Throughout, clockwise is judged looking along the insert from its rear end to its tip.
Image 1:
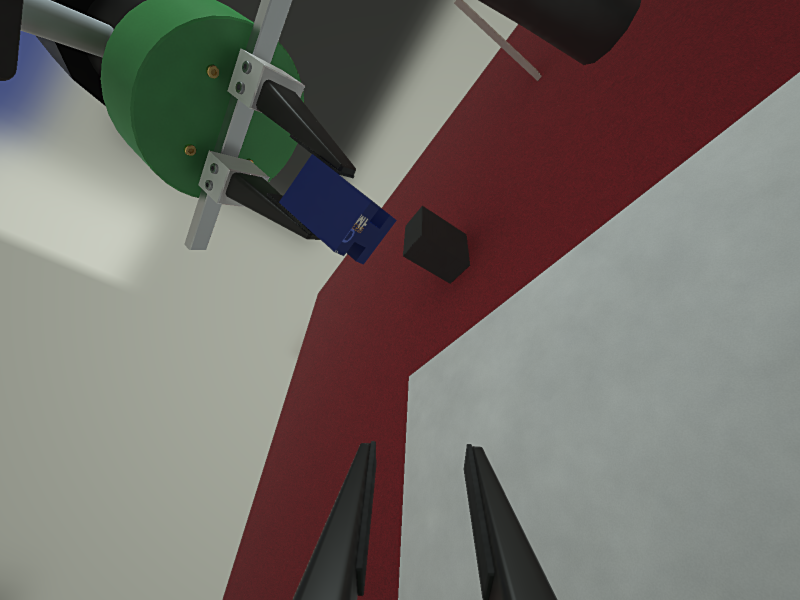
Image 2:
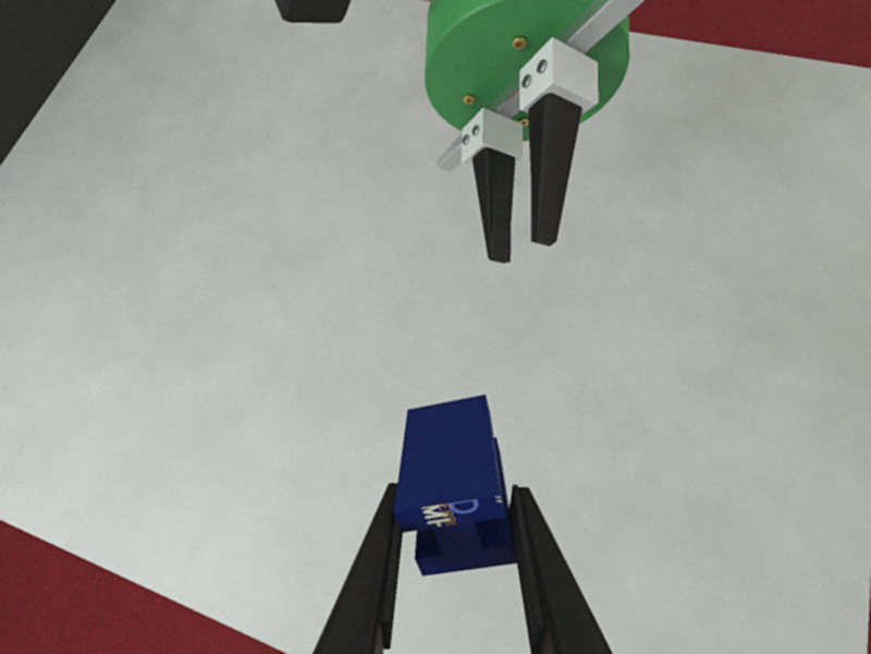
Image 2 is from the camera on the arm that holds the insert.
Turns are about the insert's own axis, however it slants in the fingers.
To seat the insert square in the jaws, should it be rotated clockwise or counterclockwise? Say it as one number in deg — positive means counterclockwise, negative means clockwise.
-15.4
